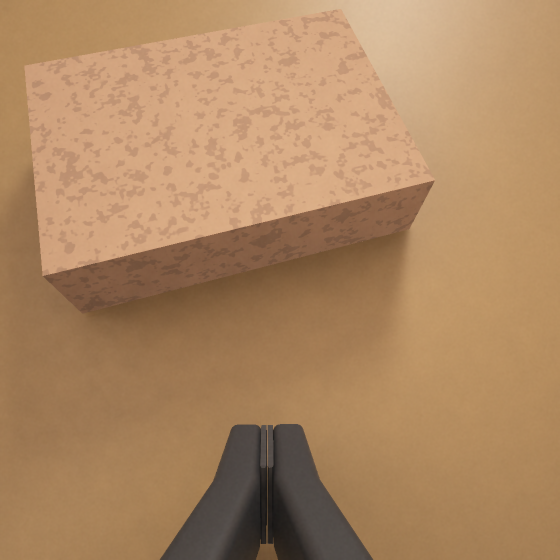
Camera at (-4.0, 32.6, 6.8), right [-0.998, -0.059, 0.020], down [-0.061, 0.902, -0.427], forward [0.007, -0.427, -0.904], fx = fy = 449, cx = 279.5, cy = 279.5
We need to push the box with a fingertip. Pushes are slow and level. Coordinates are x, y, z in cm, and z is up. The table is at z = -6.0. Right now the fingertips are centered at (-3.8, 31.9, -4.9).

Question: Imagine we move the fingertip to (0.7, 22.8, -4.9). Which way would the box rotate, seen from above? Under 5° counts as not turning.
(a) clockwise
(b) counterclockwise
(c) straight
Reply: a

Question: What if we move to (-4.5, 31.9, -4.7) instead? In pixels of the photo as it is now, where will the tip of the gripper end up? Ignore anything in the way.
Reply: (297, 460)

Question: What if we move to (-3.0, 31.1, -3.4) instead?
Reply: (230, 411)
